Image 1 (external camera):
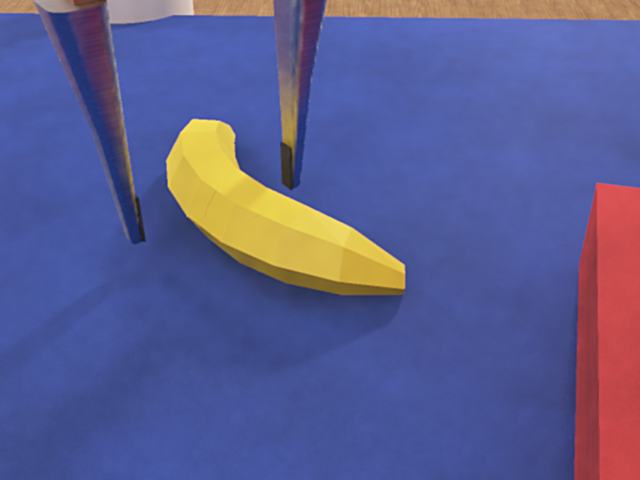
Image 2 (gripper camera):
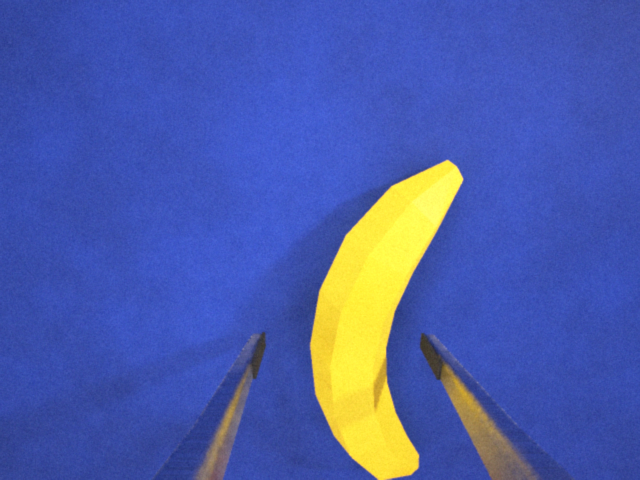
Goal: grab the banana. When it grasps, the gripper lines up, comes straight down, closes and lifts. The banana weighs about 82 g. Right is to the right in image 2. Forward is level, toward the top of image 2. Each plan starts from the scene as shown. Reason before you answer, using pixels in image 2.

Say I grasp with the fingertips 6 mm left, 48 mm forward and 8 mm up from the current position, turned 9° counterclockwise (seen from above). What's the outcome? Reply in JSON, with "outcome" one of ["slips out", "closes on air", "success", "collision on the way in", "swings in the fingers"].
Open fingertips: [242, 252] and [422, 225]
Their height above the table: 19 mm
Way in: a finger hits the banana at [428, 237].
Answer: {"outcome": "collision on the way in"}

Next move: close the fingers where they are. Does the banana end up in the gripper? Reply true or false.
Open fingertips: [265, 339] and [420, 340]
Their height above the table: 11 mm
Way in: clear.
The fingers overlap it by 18 mm from their tips.
Width at the pads: 32 mm
Once gripped, the pads press on it head-on.
Weight: about 82 g
Center of mass: [368, 345], 9 mm horizontally from the middle of where it's gripped
The pads can hold that.
Answer: true

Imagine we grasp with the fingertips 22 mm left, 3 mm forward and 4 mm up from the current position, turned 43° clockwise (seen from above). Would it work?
Open fingertips: [228, 287] and [348, 384]
Their height above the table: 14 mm
Way in: a finger hits the banana at [357, 404].
Answer: No
